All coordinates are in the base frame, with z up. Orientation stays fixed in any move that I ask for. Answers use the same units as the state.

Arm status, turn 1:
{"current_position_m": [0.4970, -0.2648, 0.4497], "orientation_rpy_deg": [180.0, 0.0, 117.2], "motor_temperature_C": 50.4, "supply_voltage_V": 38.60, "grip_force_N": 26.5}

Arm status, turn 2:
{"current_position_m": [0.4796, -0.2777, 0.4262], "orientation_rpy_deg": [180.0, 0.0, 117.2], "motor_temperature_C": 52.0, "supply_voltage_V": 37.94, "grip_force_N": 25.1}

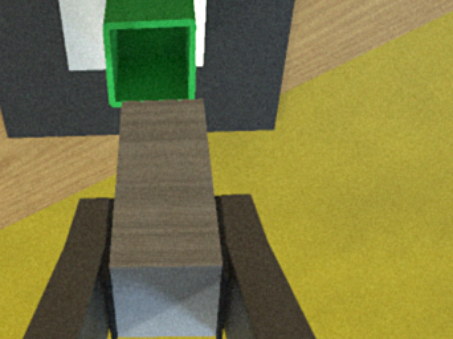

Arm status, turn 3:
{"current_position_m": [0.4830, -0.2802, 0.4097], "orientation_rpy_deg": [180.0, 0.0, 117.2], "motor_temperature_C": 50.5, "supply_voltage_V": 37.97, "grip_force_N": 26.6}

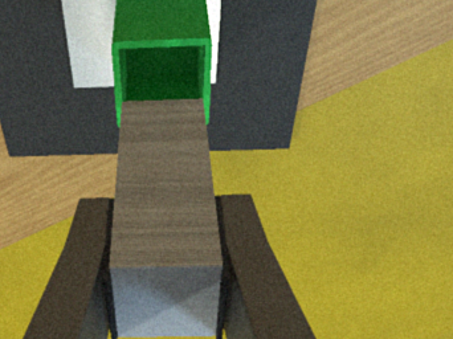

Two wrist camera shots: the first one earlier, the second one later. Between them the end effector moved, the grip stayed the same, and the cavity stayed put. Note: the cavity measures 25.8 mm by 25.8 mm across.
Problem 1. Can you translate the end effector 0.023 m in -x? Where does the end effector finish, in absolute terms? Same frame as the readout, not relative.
[0.4600, -0.2802, 0.4097]
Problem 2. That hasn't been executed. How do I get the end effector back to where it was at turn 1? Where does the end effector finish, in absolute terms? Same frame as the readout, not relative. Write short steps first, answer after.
Now at [0.4830, -0.2802, 0.4097]
Move by [0.0140, 0.0154, 0.0400]
x: 0.4830 + 0.0140 = 0.4970
y: -0.2802 + 0.0154 = -0.2648
z: 0.4097 + 0.0400 = 0.4497
Answer: [0.4970, -0.2648, 0.4497]
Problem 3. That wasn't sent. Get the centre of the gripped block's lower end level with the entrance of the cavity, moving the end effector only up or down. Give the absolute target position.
[0.4830, -0.2802, 0.3900]
